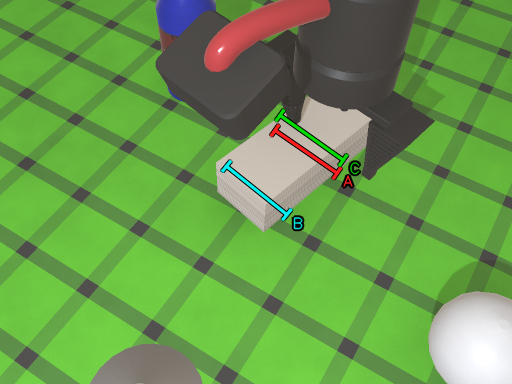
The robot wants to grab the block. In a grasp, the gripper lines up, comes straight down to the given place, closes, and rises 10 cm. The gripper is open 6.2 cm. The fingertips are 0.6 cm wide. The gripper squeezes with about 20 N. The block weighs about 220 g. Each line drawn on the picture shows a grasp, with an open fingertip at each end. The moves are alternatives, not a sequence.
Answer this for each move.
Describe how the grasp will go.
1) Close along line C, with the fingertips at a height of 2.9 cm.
It's held firmly, and lifts cleanly.
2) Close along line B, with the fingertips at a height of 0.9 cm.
It's held firmly, and lifts cleanly.
